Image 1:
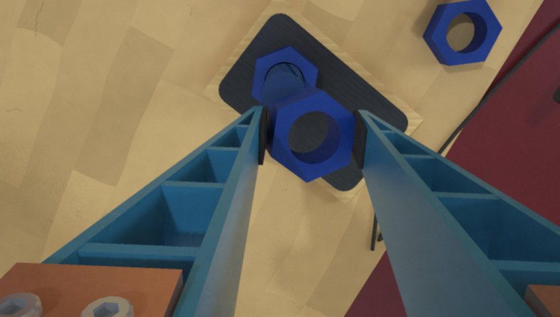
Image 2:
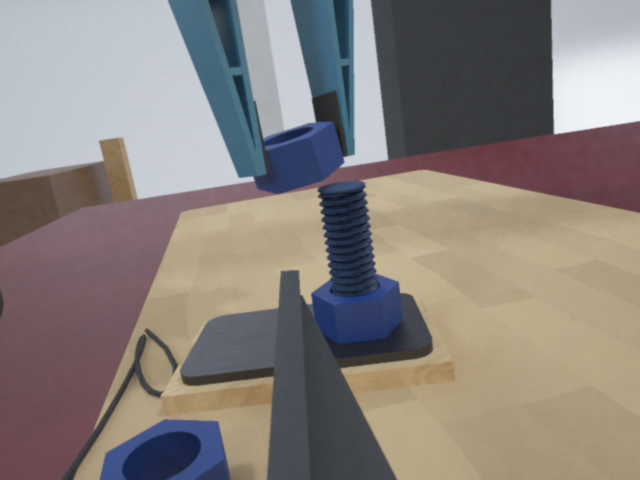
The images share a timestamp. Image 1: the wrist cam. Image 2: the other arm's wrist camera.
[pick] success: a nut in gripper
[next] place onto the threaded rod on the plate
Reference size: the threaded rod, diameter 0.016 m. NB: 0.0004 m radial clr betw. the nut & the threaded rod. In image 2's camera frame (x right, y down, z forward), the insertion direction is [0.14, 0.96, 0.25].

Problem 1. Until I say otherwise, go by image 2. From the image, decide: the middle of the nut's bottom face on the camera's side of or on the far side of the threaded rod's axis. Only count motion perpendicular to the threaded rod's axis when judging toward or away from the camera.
far side
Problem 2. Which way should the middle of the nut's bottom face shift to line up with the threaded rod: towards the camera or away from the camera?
towards
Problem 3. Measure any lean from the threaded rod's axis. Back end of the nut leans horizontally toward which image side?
Left
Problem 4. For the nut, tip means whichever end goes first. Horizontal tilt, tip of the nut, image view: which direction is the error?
Right
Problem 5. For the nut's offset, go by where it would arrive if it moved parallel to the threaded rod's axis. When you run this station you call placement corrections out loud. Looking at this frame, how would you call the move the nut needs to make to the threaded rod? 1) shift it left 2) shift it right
2
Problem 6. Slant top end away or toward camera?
away
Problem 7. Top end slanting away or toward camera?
toward
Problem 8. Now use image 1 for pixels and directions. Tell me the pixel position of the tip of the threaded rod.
[283, 95]
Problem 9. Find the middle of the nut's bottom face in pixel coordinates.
[304, 128]
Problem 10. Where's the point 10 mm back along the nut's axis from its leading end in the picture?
[311, 135]
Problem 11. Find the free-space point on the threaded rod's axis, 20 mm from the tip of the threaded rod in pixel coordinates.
[282, 105]
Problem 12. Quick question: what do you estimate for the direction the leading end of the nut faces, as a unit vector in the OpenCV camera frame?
[-0.19, -0.27, 0.94]
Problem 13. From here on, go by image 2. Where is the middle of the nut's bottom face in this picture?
[301, 176]
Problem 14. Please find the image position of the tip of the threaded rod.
[341, 185]
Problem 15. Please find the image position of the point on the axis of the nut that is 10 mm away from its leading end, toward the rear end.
[291, 147]
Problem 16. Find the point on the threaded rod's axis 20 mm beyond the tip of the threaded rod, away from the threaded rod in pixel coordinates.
[332, 120]
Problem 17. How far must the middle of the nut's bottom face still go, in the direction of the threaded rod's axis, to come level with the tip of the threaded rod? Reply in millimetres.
4.0 mm
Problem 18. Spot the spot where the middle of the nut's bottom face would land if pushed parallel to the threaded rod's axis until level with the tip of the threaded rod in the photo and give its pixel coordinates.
[303, 188]
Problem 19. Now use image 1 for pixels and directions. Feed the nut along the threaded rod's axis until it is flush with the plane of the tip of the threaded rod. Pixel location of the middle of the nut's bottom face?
[303, 126]
